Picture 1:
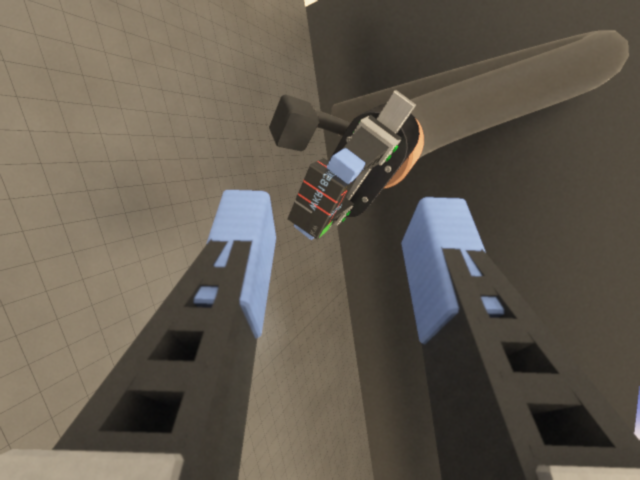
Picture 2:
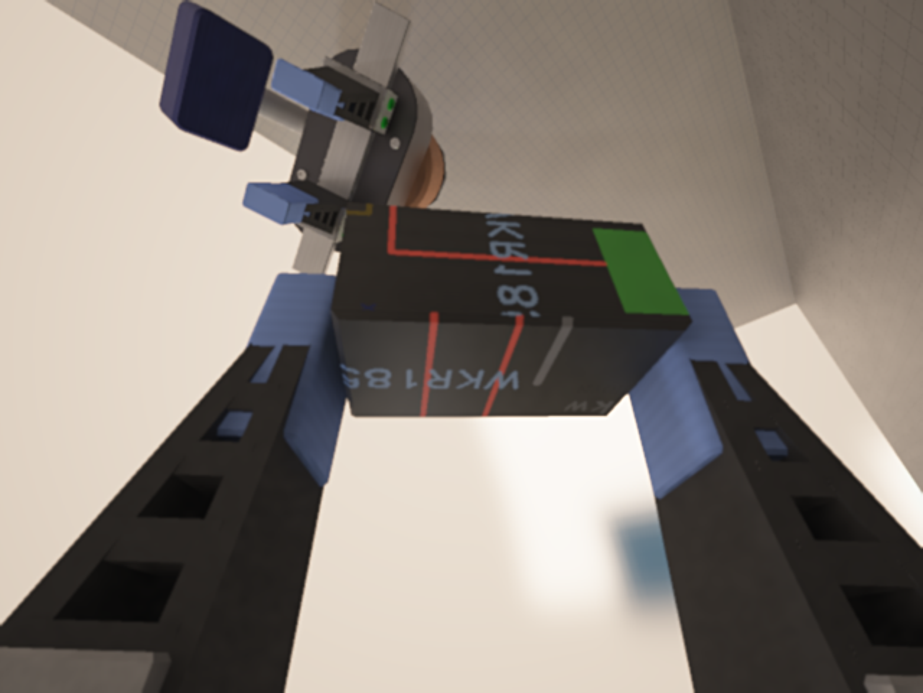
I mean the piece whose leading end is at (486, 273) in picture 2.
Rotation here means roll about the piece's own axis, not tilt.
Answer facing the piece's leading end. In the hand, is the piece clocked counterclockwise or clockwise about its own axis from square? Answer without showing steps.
Counterclockwise

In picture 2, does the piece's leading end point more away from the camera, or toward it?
Away

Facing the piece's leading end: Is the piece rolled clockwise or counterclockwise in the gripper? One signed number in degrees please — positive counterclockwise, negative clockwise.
6
